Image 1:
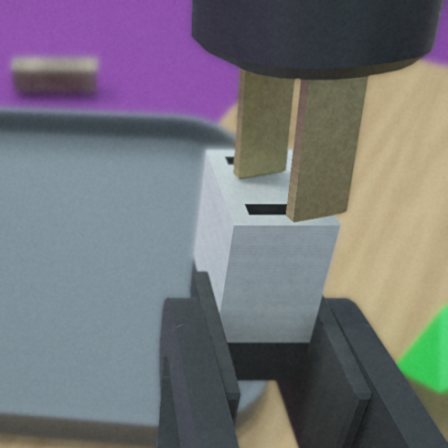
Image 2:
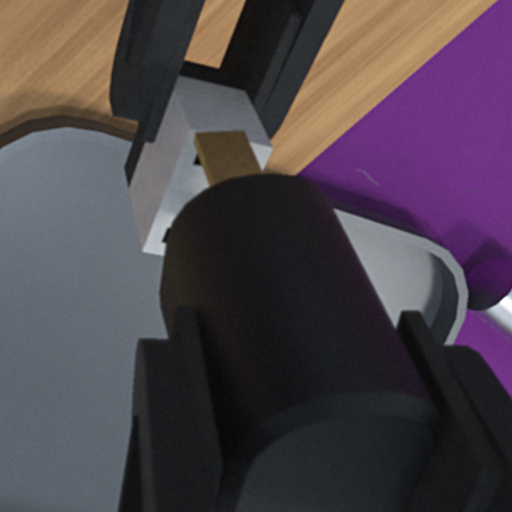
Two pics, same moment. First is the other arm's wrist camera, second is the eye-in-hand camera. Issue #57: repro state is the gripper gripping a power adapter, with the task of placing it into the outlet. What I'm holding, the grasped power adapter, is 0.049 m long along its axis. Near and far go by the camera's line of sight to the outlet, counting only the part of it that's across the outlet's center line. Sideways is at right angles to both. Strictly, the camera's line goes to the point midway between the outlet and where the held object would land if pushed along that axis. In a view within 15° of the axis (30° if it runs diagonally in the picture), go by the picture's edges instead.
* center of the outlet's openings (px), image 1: (266, 183)
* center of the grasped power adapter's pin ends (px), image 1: (285, 194)
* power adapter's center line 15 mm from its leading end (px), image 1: (299, 59)
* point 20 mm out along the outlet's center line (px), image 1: (298, 9)
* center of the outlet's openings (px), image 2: (205, 201)
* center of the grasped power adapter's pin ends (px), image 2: (211, 176)
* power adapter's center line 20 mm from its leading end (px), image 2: (249, 279)
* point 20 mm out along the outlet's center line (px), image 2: (236, 293)
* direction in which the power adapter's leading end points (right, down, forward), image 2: [-0.10, -0.71, 0.69]
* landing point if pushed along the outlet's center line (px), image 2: (209, 172)
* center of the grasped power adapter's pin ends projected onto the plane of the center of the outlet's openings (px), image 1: (284, 201)

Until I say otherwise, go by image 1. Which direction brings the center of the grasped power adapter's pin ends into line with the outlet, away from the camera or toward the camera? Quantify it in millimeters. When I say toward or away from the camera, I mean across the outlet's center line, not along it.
4 mm away

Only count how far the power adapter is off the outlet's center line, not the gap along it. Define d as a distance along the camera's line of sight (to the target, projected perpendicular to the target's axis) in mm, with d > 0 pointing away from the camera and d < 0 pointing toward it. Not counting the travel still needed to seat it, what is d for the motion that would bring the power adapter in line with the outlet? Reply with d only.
4

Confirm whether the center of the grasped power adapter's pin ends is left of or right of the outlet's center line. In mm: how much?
2 mm right

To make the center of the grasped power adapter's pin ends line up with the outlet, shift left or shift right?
left

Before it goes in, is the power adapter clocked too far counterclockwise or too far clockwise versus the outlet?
counterclockwise

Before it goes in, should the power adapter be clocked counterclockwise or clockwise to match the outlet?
clockwise

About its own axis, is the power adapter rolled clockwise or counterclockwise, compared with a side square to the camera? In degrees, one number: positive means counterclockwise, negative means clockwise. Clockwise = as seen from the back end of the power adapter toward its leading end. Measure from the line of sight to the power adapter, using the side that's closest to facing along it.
+31

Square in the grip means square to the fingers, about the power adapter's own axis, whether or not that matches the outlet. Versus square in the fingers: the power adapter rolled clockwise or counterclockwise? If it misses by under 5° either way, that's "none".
none

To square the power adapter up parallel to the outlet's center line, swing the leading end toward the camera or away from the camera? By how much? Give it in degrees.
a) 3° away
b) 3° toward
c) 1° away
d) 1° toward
a

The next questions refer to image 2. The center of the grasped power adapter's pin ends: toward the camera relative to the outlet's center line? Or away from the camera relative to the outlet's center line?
toward

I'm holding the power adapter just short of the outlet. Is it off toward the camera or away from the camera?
It's off toward the camera.

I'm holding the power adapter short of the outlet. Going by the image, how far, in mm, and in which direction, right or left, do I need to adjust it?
2 mm, left
